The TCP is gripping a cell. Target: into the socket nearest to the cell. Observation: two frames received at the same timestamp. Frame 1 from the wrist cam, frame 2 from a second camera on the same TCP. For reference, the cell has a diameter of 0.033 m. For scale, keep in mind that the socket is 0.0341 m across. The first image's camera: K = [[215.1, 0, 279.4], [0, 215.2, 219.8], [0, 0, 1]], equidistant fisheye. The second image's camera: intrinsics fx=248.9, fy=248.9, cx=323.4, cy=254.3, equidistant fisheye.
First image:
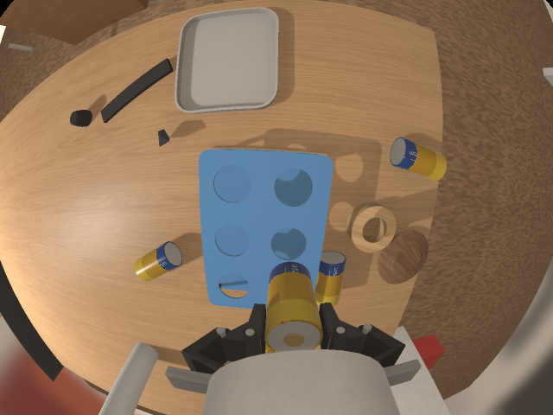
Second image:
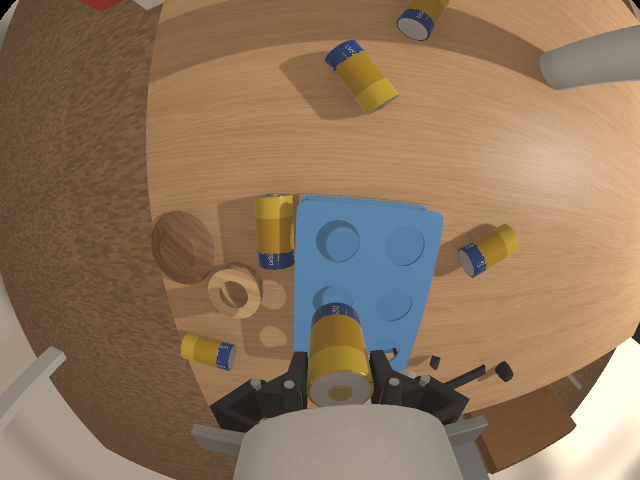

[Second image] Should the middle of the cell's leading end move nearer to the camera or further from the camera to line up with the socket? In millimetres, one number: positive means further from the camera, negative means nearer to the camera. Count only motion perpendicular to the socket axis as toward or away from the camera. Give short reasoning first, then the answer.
The second image: tip at (335, 323), socket at (332, 303)
The first image: tip at (289, 279), socket at (288, 244)
Let g be the gap along the axis, d the offset away from the second image's camera, and s the offset to the right in the second image
s ≈ 1.4 mm
In the second image it looks 13.6 mm out along the axis: 0.51 g + 0.86 d - 0.01 s = 13.6
In the first image it looks 27.4 mm out along the axis: 0.43 g - 0.9 d - 0.02 s = 27.4
Solving: g = 43.2 mm, d = -9.8 mm
Answer: 9.8
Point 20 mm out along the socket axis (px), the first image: (289, 254)
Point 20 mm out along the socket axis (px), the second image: (333, 316)
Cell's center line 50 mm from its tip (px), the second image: (339, 376)
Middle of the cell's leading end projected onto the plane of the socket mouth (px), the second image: (333, 293)
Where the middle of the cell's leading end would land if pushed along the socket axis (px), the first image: (288, 253)
